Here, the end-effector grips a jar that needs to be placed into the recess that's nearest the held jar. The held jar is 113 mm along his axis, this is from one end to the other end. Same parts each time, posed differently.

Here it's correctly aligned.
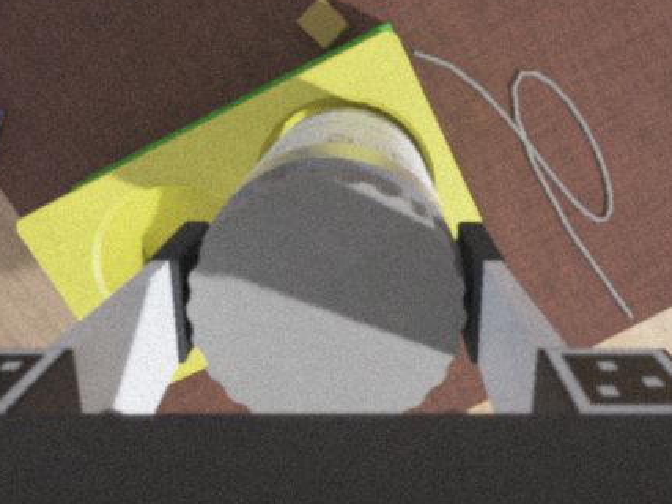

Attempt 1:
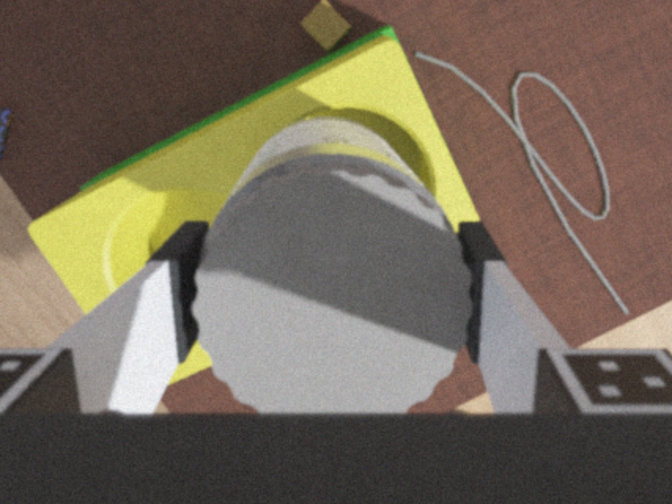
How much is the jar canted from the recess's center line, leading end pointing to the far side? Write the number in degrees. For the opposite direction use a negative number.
4.6
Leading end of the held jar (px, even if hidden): (326, 197)
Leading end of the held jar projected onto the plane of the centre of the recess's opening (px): (327, 192)
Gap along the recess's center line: 7.8 mm

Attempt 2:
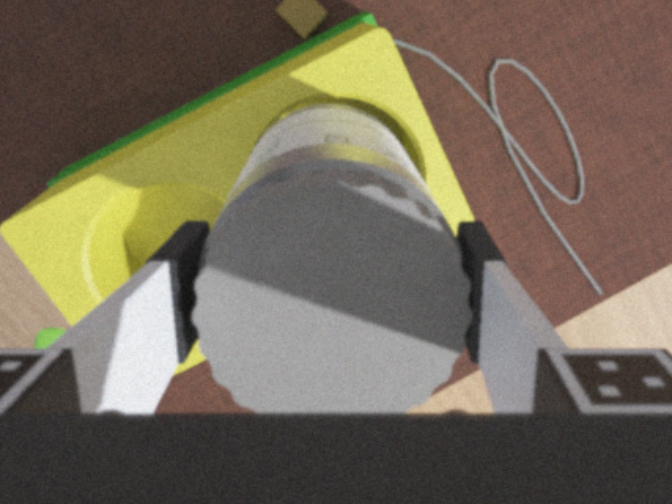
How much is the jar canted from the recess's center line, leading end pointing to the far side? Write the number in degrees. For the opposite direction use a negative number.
2.0
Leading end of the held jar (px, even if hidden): (329, 185)
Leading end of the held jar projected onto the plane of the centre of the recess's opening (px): (328, 181)
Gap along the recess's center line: 5.1 mm

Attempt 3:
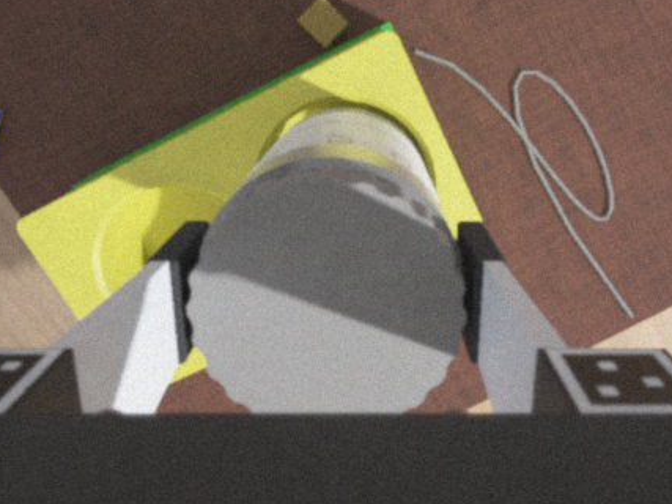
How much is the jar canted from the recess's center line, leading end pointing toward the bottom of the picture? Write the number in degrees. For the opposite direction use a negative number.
0.3
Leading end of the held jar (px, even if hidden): (344, 189)
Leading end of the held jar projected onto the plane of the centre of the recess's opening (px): (344, 188)
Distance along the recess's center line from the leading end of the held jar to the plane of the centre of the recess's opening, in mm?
Hard to tell from nearly end-on: about 0 to 8 mm. A look from the side would settle it.
